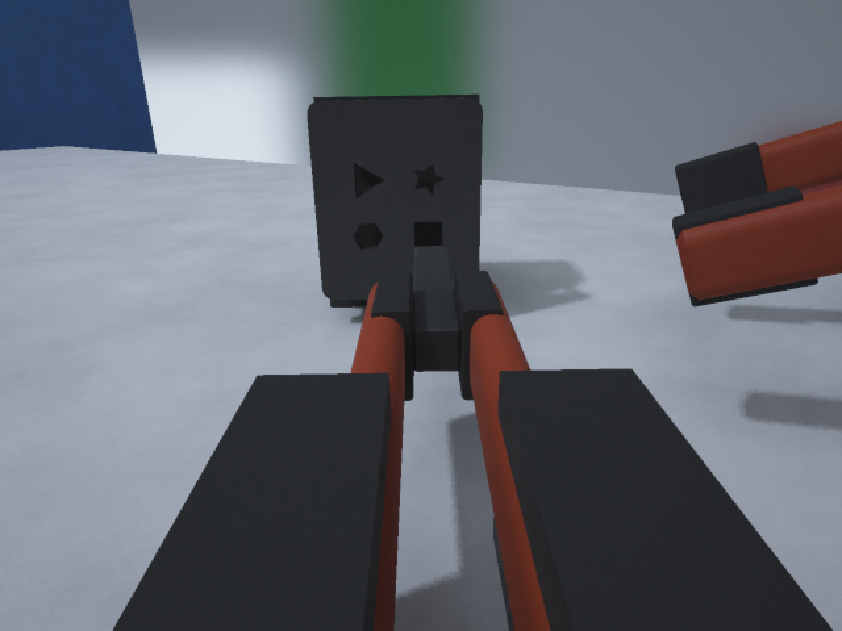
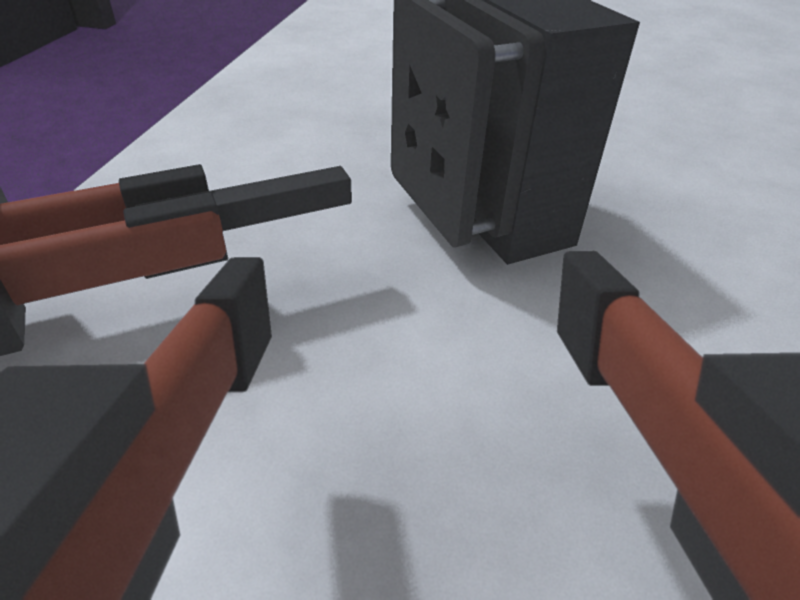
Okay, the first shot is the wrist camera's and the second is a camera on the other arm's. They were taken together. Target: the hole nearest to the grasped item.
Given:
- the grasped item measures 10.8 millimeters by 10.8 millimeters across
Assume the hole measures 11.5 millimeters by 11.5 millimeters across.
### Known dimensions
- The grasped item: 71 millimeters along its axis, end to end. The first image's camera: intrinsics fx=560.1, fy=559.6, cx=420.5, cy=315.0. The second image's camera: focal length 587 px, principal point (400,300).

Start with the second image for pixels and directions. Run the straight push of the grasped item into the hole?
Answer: Yes. It's lined up and straight, so guide it straight in.
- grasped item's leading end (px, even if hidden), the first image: (430,261)
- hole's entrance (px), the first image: (428,235)
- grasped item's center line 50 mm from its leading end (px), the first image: (434,315)
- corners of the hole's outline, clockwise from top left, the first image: (413,221), (442,221), (442,249), (414,249)
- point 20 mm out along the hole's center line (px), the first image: (429,248)
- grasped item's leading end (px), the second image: (347,184)
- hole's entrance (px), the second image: (437,166)
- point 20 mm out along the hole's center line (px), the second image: (389,175)
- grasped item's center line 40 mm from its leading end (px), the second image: (236,206)
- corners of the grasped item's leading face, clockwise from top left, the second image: (342,166), (351,179), (352,202), (343,189)
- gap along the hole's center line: 0.0368 m
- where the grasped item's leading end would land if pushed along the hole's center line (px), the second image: (437,166)
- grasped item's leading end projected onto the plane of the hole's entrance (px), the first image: (428,235)
